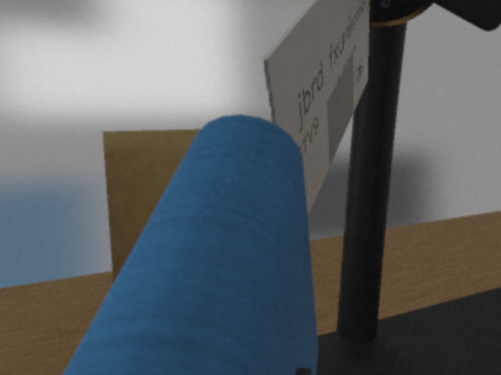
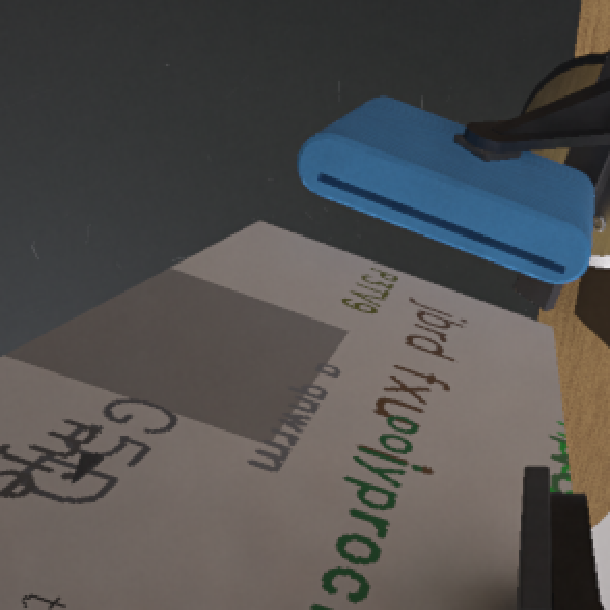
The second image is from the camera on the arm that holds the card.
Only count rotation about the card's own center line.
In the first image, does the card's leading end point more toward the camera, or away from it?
Toward
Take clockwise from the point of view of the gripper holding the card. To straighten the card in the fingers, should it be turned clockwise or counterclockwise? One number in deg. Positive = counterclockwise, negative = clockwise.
+18
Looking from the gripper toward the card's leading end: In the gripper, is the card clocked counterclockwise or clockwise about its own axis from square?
Clockwise
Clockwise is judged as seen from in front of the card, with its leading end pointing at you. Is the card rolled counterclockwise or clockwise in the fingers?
Counterclockwise
